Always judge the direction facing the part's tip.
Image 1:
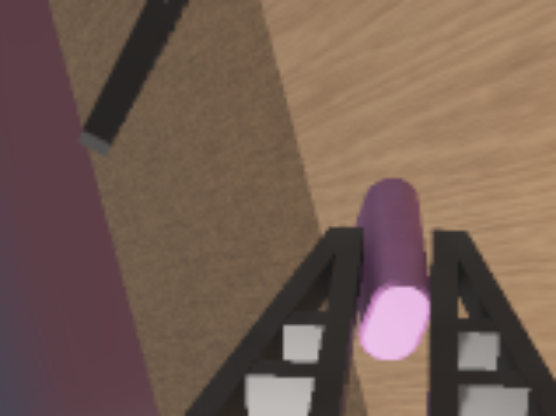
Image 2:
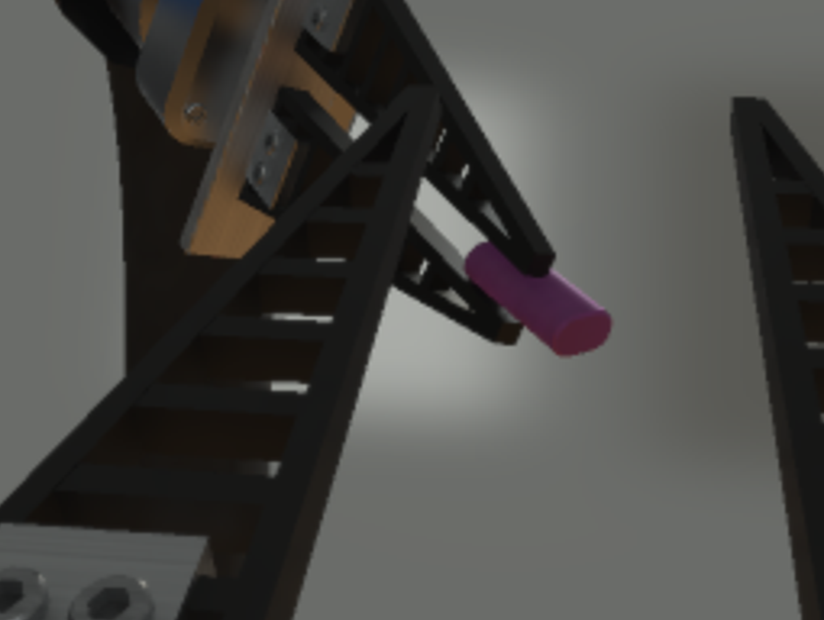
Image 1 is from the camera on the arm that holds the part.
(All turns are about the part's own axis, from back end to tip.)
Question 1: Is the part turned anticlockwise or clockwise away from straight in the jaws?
Anticlockwise
